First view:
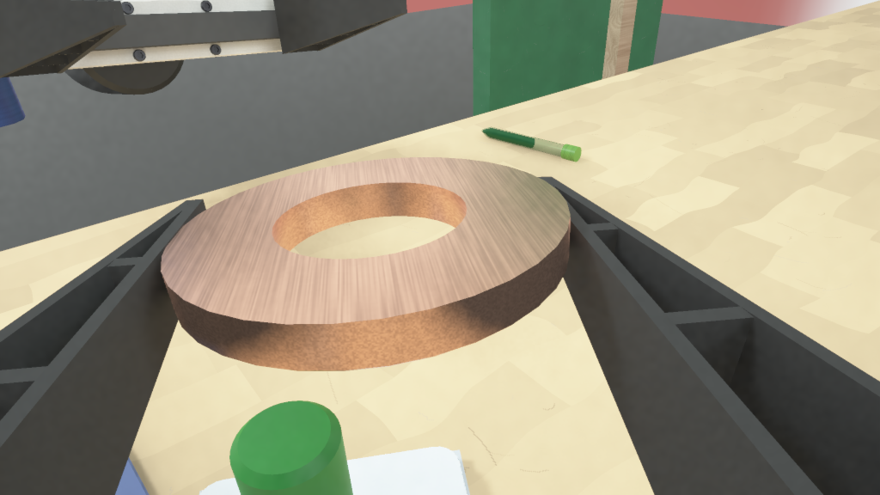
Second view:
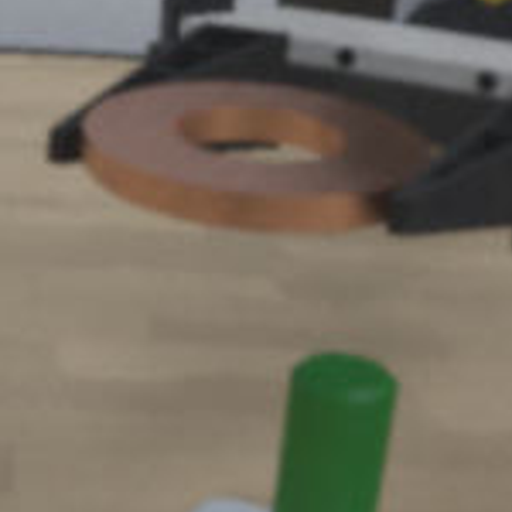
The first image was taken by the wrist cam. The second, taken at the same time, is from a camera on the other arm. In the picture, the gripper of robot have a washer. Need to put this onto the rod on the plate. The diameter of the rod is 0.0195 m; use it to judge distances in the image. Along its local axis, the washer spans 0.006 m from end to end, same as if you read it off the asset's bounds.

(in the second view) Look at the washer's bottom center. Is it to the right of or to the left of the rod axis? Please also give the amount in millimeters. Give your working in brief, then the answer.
Bottom at [255, 167], rod at [345, 369]
Gap along the axis ≈ 33.4 mm
Pushed straight on, it lands at [236, 350]
Its miss has a component of 110.7 px to the left
Scale that way ≈ 5.66 px/mm
Offset = 110.7 / 5.66 = 19.6 mm
Answer: Left, 19.6 mm
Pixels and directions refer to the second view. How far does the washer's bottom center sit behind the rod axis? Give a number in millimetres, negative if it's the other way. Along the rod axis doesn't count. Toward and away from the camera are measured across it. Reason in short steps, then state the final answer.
The second view: bottom at [255, 167], rod at [345, 369]
The first view: bottom at [376, 252], rod at [284, 435]
Let g be the gap along the axis, d the offset away from the second view's camera, and s the offset to the right in the second view
s ≈ -19.6 mm
In the second view it looks 31.7 mm out along the axis: 0.93 g + 0.38 d + 0.02 s = 31.7
In the first view it looks 21.6 mm out along the axis: 0.69 g - 0.73 d - 0.03 s = 21.6
Solving: g = 33.4 mm, d = 2.8 mm
Answer: 2.8
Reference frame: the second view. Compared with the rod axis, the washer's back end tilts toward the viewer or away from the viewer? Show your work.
If it were straight, the washer would be seen about 76° from end-on
It's seen about 71° from end-on
Its back end leans 76 - 71 = 5° toward the viewer, so its bottom points away from the viewer
Answer: Toward
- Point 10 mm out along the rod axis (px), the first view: [274, 394]
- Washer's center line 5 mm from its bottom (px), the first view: [371, 223]
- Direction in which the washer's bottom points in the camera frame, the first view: [0.08, 0.90, 0.43]
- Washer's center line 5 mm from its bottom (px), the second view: [257, 139]
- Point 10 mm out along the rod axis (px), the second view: [353, 316]
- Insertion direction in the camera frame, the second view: [-0.05, 0.92, 0.39]
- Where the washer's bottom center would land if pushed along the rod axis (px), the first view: [392, 405]
